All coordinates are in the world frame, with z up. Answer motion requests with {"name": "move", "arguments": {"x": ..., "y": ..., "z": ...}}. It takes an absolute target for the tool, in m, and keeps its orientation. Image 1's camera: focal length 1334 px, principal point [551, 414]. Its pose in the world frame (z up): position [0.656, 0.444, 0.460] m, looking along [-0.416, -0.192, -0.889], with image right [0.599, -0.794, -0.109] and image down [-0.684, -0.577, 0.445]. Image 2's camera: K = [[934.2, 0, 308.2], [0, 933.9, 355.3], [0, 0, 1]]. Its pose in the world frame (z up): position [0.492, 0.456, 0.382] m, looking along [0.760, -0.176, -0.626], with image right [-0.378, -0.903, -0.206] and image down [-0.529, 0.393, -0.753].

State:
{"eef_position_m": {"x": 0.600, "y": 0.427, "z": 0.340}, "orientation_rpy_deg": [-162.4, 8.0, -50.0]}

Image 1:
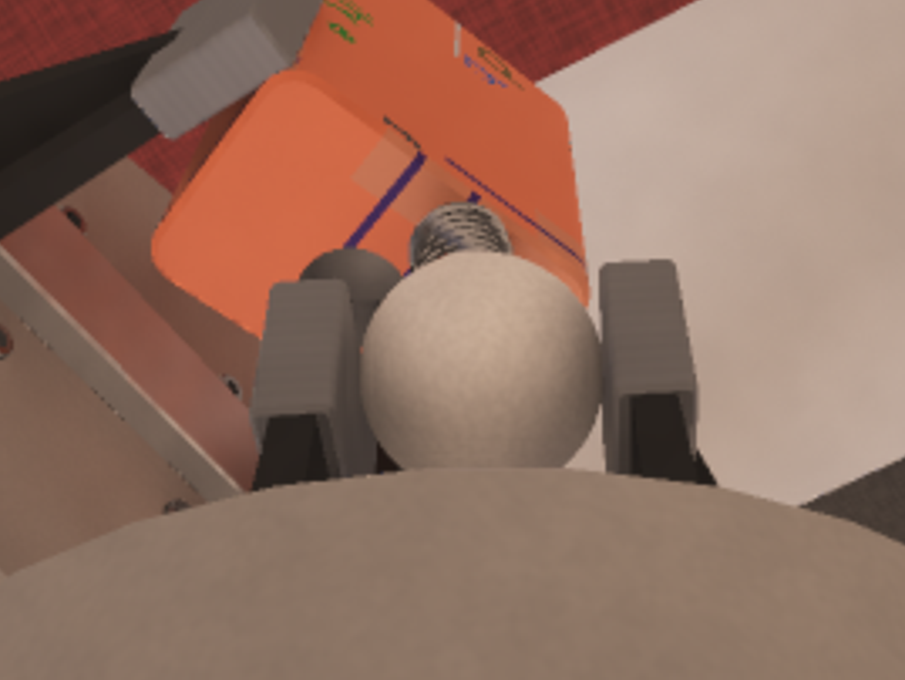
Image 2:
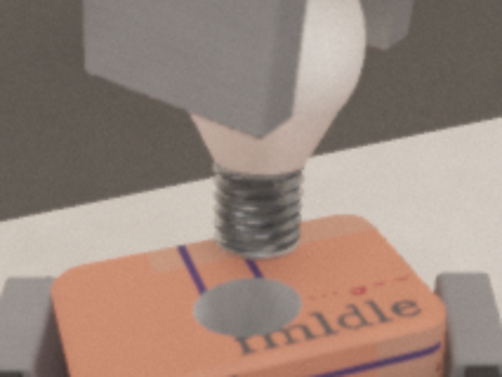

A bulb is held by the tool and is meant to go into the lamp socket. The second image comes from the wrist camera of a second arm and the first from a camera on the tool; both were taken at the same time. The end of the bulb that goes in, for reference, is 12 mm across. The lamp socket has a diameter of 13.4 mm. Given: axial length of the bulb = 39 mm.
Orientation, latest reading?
[-162.4, 8.0, -50.0]

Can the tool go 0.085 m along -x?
{"name": "move", "arguments": {"x": 0.515, "y": 0.427, "z": 0.340}}

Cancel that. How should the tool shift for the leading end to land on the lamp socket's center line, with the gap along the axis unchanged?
{"name": "move", "arguments": {"x": 0.587, "y": 0.433, "z": 0.341}}
